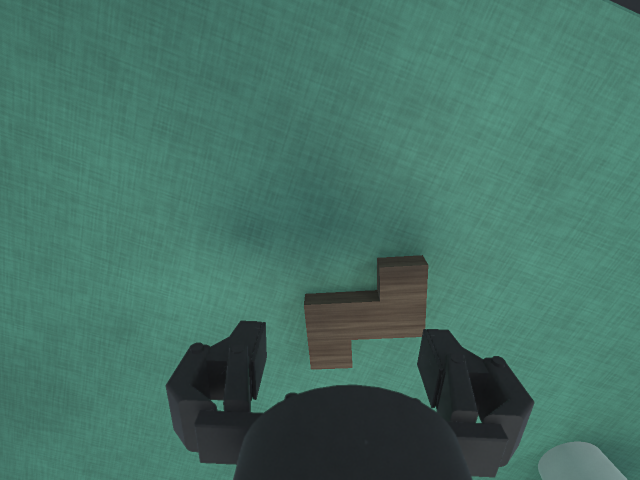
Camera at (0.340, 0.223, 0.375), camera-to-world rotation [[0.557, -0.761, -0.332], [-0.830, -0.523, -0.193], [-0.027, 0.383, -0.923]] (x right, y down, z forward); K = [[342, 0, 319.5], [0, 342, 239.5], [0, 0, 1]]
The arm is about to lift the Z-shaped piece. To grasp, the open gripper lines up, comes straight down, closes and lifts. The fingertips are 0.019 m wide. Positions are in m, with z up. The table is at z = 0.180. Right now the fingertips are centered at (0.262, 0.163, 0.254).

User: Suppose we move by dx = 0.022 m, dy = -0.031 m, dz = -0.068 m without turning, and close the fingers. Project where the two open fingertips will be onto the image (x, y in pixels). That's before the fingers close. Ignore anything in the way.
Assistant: (346, 267) and (454, 272)

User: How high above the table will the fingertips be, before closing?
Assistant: 0.005 m

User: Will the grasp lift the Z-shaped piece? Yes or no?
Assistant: Yes
